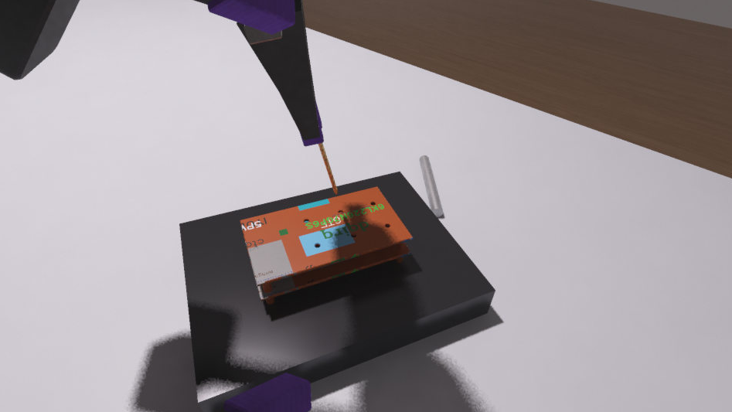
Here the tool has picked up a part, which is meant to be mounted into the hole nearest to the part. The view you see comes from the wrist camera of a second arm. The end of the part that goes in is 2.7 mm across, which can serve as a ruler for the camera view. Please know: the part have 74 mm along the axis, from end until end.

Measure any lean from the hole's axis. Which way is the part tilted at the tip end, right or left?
Right

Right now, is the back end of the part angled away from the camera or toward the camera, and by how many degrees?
Toward the camera, 12 degrees

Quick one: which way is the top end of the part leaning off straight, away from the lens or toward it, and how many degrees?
Toward the lens, 12°

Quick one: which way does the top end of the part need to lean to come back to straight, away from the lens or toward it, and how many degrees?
Away from the lens, 12°

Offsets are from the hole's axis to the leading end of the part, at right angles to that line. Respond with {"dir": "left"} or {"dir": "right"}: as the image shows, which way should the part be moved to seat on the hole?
{"dir": "right"}

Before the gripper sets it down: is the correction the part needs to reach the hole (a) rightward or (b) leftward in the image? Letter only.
a

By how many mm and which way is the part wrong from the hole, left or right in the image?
2 mm left
